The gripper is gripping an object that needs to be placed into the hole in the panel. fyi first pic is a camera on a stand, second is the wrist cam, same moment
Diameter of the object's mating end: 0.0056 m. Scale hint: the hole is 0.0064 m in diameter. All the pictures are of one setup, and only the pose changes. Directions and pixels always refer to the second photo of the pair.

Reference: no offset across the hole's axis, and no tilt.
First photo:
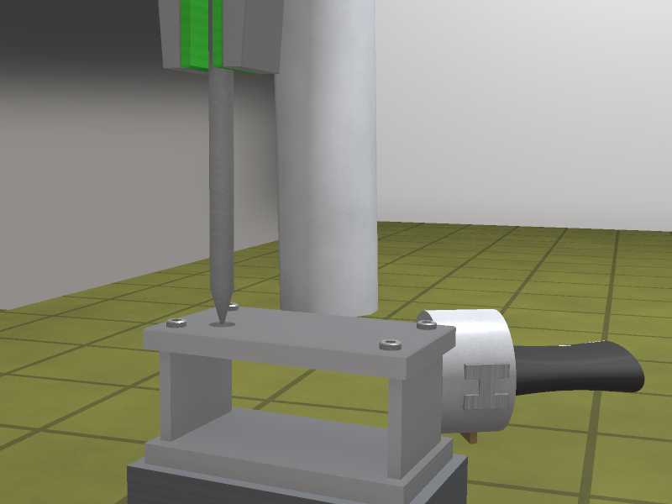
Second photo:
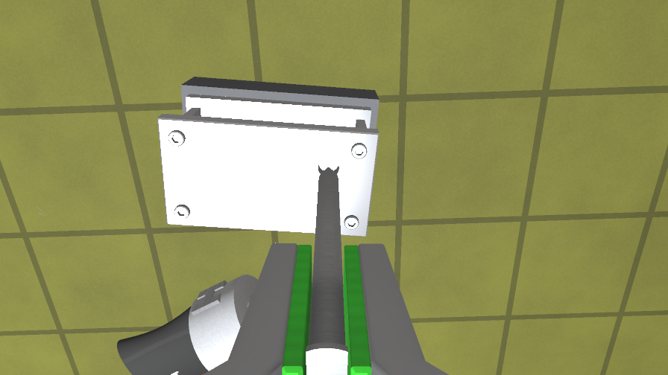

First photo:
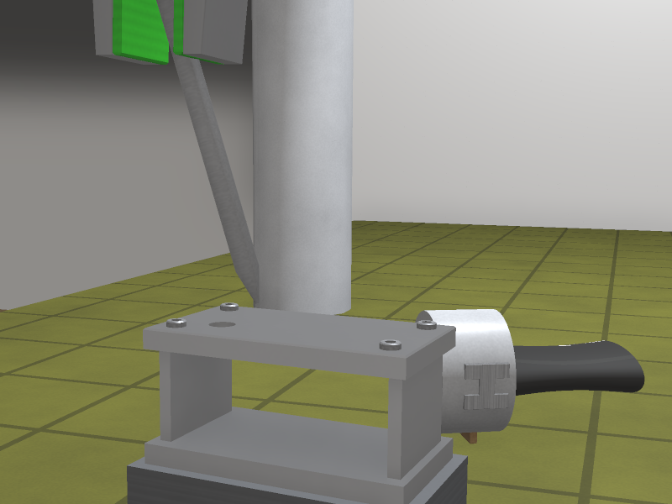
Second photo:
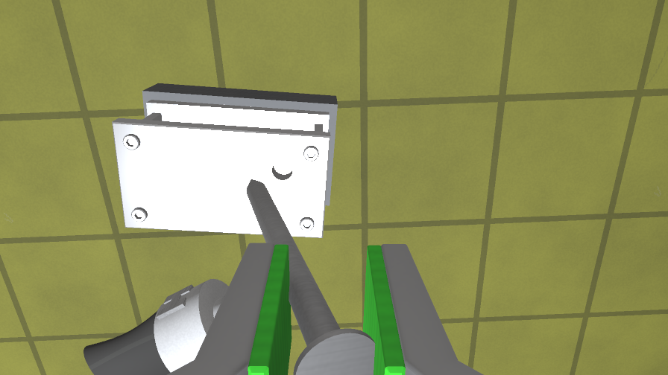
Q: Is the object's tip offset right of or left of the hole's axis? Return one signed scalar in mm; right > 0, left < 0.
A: -7.8
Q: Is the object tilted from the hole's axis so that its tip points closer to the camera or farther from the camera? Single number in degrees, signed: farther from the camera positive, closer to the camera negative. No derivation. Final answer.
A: 7
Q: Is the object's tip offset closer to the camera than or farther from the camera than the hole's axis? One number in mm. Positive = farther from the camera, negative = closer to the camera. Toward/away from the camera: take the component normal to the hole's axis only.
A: 3.9
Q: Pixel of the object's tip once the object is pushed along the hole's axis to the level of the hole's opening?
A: (254, 173)

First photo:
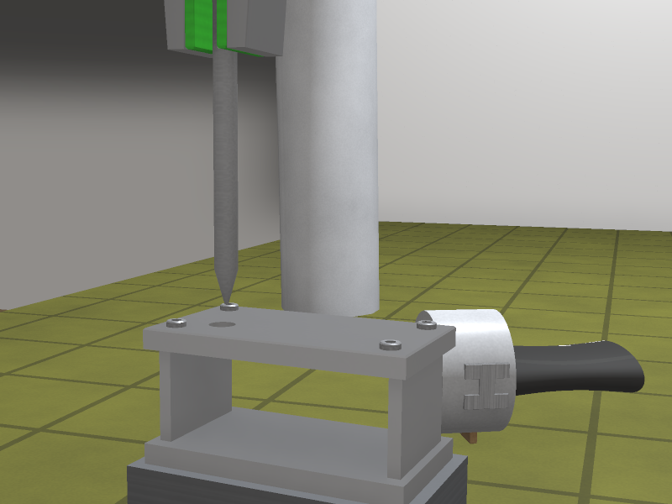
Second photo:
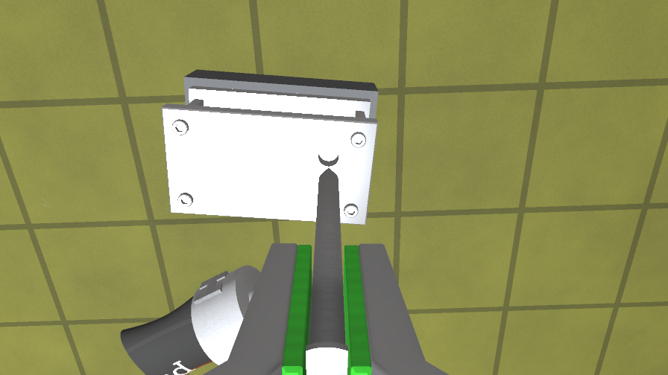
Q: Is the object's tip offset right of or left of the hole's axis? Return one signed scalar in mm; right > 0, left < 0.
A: 0.0
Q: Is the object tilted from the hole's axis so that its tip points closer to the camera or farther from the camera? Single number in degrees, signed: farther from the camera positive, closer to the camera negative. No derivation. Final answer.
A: 0
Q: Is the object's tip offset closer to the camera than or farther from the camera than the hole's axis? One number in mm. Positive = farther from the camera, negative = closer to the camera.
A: 2.3
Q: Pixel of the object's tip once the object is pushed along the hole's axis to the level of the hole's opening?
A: (328, 163)
